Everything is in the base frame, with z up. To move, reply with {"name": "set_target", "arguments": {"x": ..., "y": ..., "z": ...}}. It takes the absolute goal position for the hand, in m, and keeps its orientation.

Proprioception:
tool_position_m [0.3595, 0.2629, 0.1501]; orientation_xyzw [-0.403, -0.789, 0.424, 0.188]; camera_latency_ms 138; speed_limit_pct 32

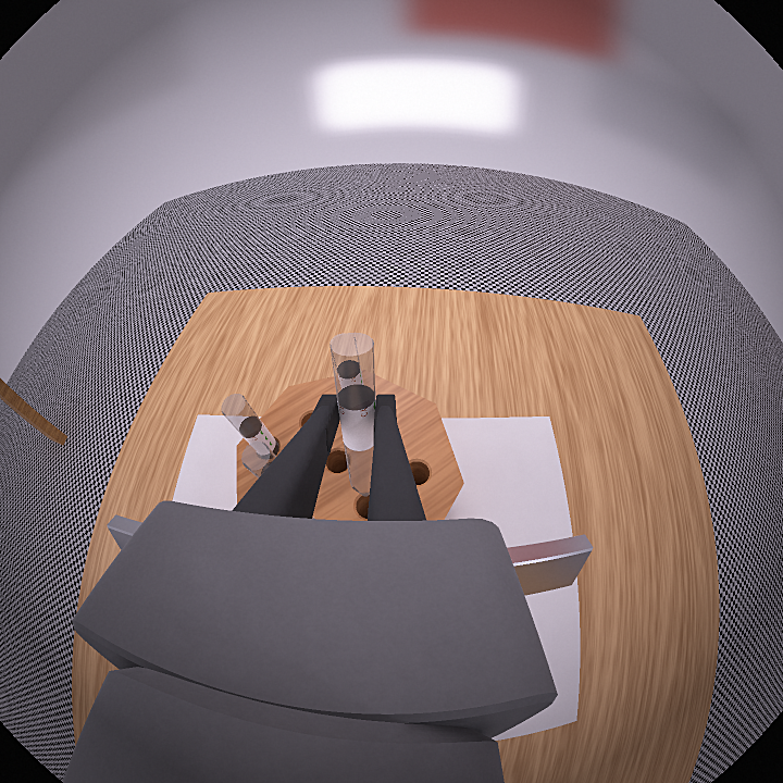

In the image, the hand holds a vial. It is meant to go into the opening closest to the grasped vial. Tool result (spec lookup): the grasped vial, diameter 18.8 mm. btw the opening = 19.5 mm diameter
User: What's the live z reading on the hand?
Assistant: 0.1501
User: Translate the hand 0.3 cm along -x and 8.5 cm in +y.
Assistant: {"name": "set_target", "arguments": {"x": 0.3565, "y": 0.3479, "z": 0.1501}}
